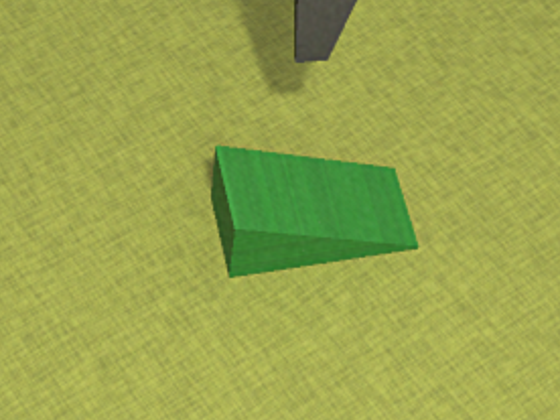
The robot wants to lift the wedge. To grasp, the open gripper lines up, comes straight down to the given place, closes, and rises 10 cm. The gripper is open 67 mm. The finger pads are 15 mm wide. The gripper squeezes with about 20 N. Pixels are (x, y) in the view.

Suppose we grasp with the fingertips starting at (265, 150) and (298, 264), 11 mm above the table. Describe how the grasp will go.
It's held firmly, and lifts cleanly.
